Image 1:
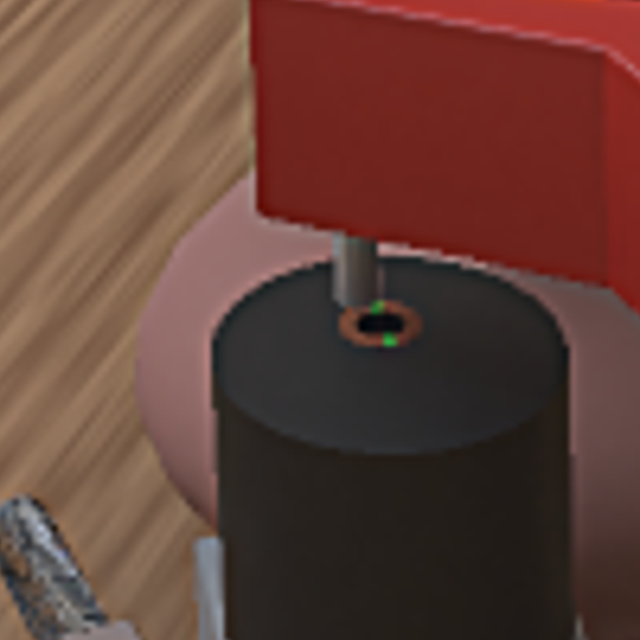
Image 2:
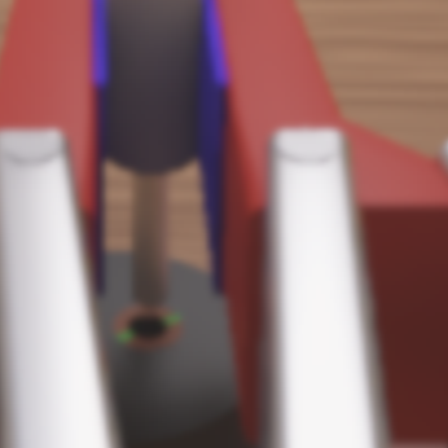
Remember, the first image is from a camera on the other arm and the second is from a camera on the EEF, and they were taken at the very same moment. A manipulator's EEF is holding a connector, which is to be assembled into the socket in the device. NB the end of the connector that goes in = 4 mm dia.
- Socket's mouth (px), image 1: (380, 324)
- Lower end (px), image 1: (358, 303)
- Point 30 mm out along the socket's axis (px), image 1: (369, 20)
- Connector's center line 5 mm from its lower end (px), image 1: (356, 253)
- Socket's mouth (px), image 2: (148, 326)
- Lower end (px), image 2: (149, 301)
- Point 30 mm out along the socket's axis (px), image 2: (150, 68)
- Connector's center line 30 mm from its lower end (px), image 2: (151, 45)
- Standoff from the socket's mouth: 2 mm
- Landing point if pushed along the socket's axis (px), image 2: (149, 314)
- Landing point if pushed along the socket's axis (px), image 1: (358, 318)
